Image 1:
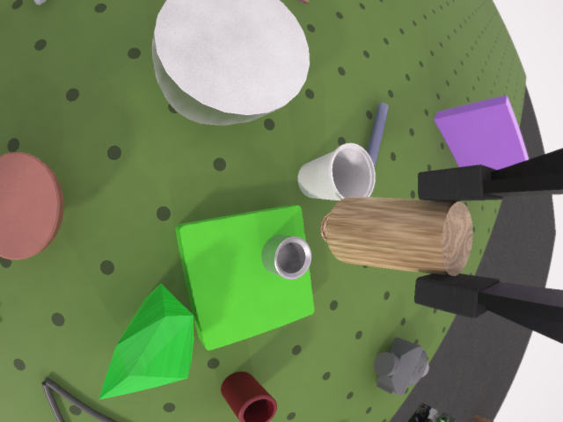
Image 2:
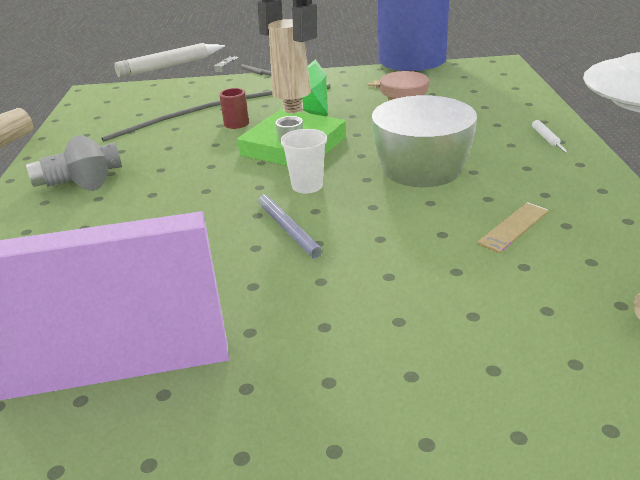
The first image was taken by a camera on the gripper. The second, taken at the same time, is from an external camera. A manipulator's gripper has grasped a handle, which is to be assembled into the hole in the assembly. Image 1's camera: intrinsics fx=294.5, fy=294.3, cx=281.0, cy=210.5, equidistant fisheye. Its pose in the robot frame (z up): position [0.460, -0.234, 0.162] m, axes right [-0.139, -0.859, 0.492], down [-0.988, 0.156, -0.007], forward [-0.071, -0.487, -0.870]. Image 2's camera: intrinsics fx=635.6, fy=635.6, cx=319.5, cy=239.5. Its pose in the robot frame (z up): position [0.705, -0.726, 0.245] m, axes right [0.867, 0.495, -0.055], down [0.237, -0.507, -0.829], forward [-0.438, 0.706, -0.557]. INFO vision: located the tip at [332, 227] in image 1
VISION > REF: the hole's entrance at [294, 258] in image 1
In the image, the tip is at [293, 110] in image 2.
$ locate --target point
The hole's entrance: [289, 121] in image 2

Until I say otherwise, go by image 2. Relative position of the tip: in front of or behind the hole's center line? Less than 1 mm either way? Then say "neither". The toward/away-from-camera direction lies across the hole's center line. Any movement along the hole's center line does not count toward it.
in front
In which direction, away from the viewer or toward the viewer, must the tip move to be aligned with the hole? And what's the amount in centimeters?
away, 1.94 cm
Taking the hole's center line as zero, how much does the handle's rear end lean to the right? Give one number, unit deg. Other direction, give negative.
-1
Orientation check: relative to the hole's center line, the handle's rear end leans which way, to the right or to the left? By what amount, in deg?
left, 1 degree
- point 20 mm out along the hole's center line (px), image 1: [316, 263]
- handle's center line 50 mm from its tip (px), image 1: [416, 235]
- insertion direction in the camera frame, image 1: [-0.49, 0.01, 0.87]
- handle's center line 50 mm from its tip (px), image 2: [287, 47]
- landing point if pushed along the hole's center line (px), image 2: [295, 130]
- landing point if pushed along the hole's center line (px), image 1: [311, 226]
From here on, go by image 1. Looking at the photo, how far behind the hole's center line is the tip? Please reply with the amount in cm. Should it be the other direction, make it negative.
0.81
